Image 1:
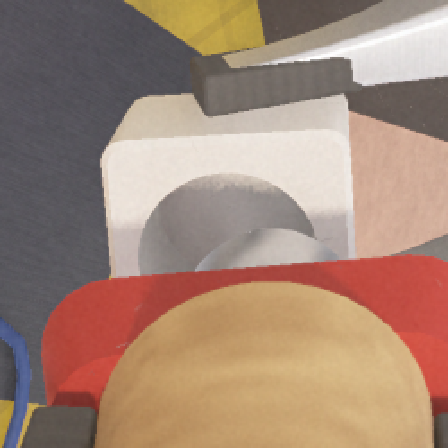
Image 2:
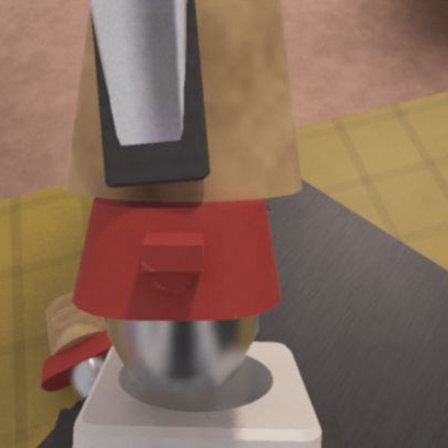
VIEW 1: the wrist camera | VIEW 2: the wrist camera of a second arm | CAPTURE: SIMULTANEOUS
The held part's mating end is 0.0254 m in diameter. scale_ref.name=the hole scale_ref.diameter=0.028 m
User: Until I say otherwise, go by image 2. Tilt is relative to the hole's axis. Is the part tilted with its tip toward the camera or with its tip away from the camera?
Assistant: It's tilted 2° with its tip away from the camera.
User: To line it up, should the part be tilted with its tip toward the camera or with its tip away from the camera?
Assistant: Tilt it 2° with its tip toward the camera.
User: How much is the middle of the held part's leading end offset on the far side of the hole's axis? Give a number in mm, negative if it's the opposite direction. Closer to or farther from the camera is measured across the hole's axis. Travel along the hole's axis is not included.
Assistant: -7
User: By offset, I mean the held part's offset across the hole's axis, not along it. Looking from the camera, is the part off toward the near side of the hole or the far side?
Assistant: Near side
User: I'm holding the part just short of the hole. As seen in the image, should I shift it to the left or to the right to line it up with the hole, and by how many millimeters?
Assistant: To the right, 2 mm
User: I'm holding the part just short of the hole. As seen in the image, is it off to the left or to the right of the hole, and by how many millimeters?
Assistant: To the left, 2 mm
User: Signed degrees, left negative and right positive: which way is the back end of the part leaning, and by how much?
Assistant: -2°
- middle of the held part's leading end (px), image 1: [272, 284]
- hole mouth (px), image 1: [228, 258]
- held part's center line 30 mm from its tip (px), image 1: [266, 431]
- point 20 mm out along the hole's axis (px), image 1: [212, 337]
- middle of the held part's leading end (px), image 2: [183, 365]
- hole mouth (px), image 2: [196, 374]
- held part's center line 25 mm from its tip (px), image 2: [184, 217]
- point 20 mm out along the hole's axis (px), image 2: [200, 263]
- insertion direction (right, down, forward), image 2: [-0.04, 1.00, -0.04]
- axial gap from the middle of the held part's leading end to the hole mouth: 4 mm
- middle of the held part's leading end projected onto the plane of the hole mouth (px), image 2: [182, 391]
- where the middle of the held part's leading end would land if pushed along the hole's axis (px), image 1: [273, 269]
